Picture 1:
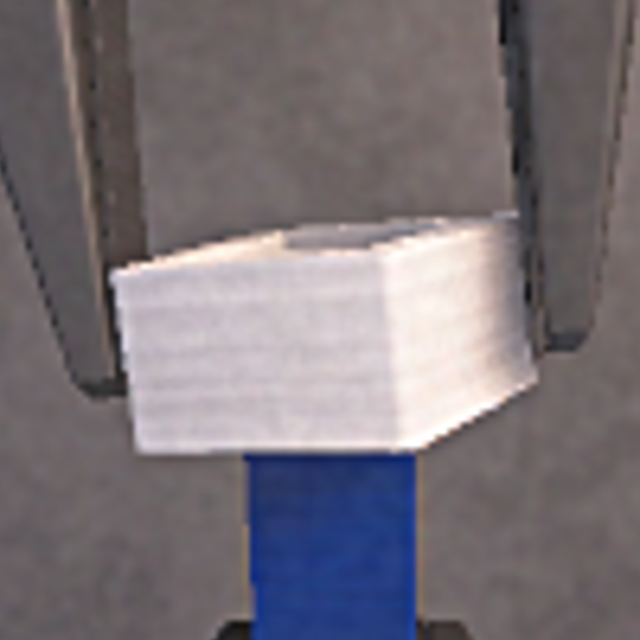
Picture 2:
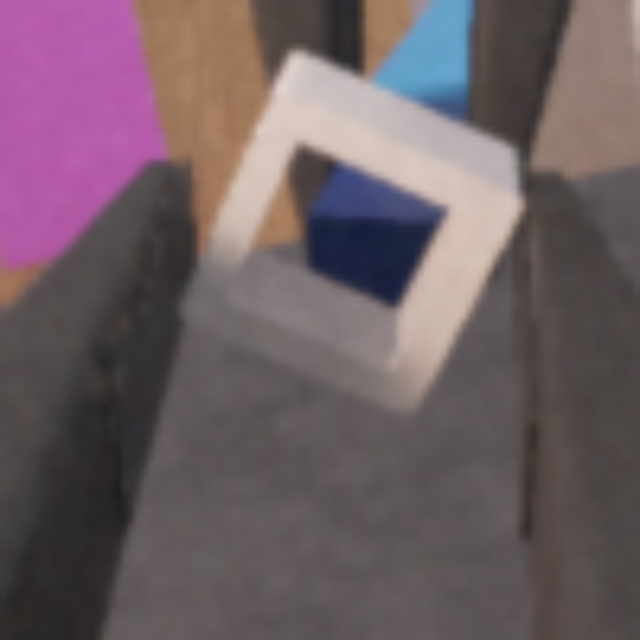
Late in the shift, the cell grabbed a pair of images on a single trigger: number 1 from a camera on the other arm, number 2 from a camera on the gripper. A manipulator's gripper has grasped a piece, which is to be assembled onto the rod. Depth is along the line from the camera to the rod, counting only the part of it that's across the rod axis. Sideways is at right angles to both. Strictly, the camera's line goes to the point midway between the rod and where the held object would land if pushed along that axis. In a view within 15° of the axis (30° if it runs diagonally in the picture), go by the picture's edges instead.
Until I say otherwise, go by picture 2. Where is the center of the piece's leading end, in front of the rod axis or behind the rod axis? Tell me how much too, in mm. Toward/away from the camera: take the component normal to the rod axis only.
In front, 6 mm
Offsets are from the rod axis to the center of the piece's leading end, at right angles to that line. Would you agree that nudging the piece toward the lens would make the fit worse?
Yes
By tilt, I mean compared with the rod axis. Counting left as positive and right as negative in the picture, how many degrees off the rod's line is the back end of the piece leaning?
-7°
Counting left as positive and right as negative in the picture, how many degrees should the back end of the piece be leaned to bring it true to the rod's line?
7°
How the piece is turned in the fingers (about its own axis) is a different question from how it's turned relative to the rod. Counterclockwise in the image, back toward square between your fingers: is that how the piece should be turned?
Yes
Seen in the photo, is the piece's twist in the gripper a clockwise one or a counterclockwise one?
It's a clockwise twist.
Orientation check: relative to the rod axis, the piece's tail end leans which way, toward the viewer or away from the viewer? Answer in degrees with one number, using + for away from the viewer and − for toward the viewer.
1
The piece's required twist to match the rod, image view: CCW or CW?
CCW
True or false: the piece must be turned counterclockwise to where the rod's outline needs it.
True
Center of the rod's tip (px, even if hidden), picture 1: x=333, y=408
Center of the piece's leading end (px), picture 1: x=342, y=415
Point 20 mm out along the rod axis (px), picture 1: x=328, y=149
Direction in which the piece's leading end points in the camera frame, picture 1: [0.09, 0.92, 0.38]
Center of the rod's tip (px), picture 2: x=372, y=282
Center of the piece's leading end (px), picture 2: x=357, y=206
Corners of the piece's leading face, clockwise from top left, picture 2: x=294, y=48, x=520, y=151, x=416, y=353, x=200, y=259
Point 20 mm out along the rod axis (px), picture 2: x=334, y=363
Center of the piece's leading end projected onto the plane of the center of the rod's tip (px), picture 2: x=359, y=201
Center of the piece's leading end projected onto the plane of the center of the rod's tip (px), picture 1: x=342, y=436
